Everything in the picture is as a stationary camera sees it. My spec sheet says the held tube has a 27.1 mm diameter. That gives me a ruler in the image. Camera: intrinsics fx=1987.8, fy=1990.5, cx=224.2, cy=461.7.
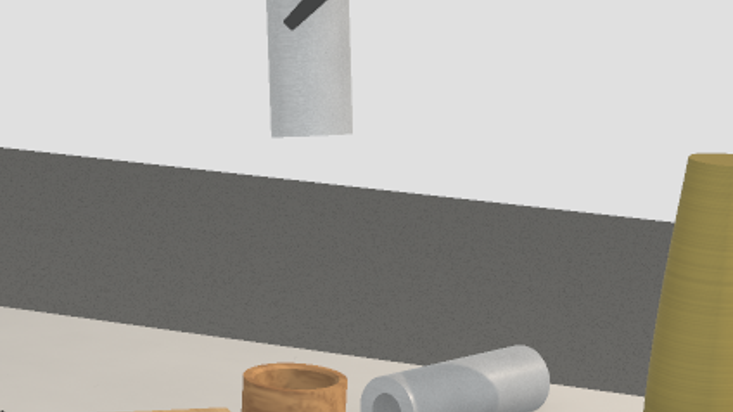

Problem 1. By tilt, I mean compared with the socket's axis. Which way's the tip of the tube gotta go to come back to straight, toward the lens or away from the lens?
Away
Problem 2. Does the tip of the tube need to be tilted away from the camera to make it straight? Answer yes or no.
yes
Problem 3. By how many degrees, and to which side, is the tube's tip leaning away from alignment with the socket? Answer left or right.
5.3 degrees, right
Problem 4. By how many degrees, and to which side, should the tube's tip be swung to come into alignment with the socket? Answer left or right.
5.3 degrees, left
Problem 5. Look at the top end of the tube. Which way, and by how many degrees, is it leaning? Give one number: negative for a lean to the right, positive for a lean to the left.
+5.3°
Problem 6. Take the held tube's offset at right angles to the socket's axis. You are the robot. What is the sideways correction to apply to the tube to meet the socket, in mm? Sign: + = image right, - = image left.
-1.0 mm
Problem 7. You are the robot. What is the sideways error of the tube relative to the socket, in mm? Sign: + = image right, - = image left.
+1.0 mm
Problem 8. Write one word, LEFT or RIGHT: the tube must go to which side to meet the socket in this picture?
LEFT
